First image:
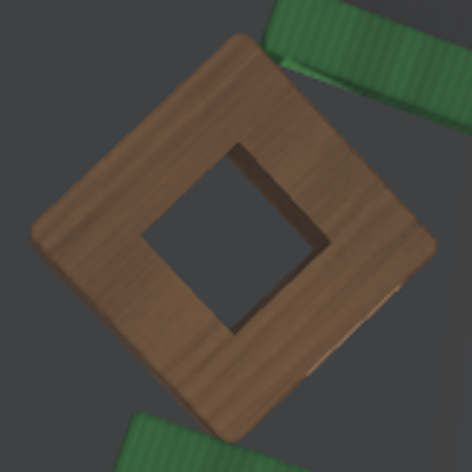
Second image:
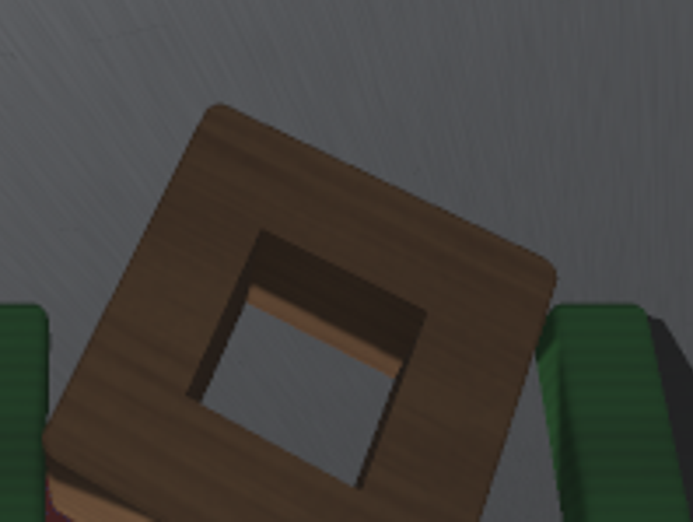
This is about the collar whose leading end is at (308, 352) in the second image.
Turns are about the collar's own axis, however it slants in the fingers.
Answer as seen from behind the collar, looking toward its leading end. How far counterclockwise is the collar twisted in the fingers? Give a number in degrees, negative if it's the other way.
27

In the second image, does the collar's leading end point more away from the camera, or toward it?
Toward

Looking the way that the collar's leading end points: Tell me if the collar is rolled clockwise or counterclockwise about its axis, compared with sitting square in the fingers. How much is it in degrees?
27° counterclockwise

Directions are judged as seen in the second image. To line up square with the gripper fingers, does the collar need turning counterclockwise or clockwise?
Counterclockwise

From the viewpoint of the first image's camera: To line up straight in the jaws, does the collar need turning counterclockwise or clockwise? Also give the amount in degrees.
27° counterclockwise
